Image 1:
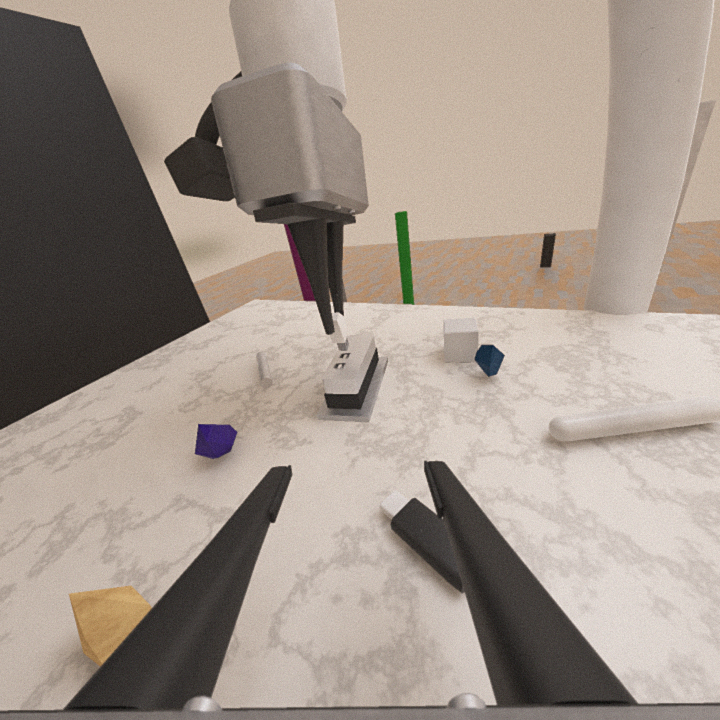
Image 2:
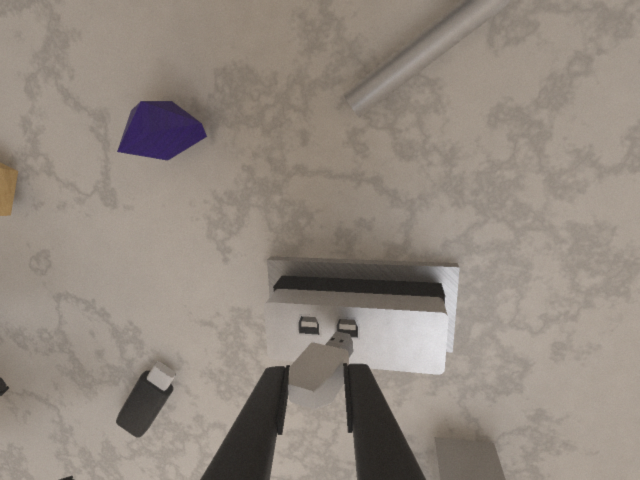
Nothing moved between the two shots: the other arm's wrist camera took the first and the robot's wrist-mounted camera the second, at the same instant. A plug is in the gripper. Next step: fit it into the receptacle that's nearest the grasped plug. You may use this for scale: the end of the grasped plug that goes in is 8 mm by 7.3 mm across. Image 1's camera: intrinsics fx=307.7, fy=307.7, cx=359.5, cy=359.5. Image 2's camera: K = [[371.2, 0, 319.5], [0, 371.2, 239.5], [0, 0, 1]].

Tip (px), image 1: [343, 347]
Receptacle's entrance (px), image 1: [344, 355]
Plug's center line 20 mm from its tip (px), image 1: [338, 329]
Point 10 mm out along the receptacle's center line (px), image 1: [342, 345]
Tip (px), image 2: [343, 340]
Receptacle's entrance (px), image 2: [347, 328]
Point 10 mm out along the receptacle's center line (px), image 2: [343, 341]
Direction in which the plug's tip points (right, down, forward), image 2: [0.44, -0.29, 0.85]
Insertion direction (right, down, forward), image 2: [0.19, -0.28, 0.94]
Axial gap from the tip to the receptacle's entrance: 0.0079 m
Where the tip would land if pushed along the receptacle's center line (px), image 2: [346, 330]
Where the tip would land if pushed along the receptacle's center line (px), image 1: [345, 356]

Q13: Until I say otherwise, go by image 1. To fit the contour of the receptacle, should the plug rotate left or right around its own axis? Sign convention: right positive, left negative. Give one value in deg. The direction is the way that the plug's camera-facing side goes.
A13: -1

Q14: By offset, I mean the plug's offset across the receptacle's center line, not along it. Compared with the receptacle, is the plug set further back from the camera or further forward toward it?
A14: Further forward

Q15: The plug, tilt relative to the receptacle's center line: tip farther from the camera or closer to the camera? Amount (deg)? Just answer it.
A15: 15 deg farther

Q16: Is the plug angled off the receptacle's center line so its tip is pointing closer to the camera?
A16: No
